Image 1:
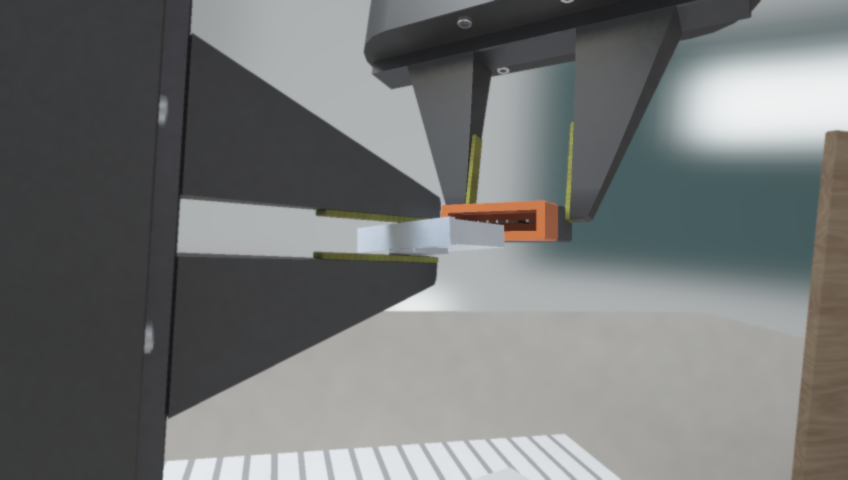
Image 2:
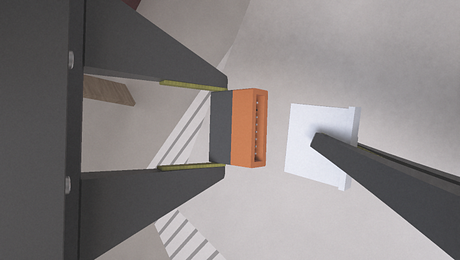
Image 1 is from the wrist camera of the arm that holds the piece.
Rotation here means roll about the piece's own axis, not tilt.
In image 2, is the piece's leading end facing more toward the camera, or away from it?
away
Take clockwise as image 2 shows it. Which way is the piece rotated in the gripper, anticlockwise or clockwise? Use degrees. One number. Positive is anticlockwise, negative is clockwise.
7
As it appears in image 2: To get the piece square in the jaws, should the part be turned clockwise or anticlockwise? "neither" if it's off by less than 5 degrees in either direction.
clockwise
